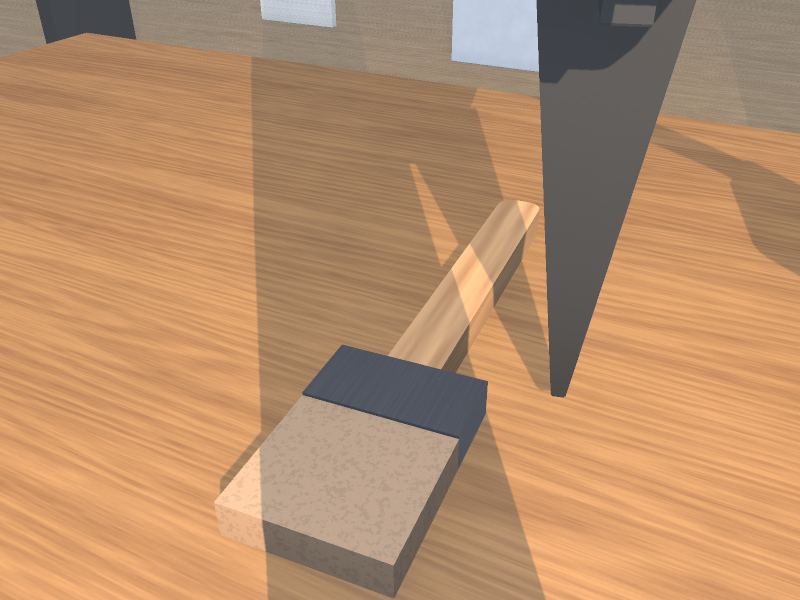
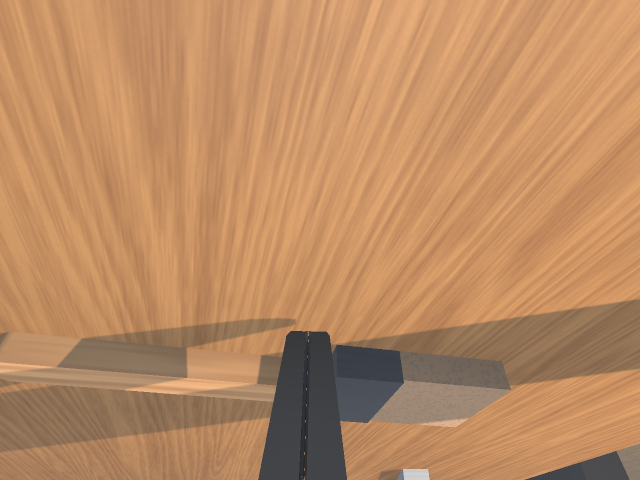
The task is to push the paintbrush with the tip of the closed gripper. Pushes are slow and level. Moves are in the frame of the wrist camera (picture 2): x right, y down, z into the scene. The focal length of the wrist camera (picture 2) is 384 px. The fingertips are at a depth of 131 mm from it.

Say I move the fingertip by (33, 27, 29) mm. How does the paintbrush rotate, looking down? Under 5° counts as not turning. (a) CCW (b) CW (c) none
b

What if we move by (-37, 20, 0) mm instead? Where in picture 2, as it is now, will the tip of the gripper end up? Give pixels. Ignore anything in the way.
(200, 390)
